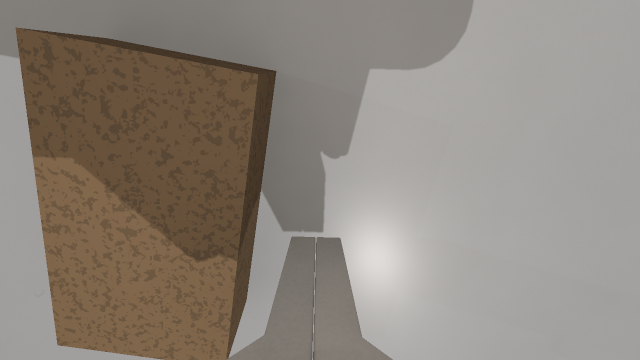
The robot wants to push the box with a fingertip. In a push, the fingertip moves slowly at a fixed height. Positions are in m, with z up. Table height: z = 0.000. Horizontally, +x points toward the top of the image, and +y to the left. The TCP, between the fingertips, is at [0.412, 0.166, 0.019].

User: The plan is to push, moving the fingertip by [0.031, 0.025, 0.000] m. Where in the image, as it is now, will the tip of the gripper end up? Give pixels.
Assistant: [222, 171]

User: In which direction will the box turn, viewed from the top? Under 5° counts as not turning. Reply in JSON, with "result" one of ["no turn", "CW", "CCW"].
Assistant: {"result": "CCW"}
